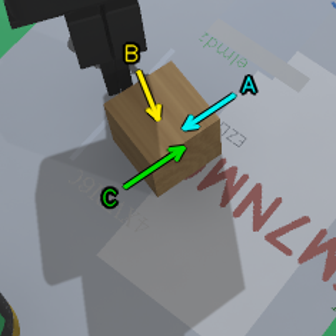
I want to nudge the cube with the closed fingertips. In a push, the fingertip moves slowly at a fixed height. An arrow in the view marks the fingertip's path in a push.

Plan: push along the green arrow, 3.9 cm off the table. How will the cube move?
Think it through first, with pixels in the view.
The push goes from [125, 186] to [182, 148].
In the view, it goes mostly right.
The center of mass is at [164, 129]. Projected to the push's height, it's at [162, 116].
The push's line passes below the center of mass.
Pushing right, below the center of mass, turns it counterclockwise.
Answer: It slides, and turns counterclockwise by about 40° (seen from above).
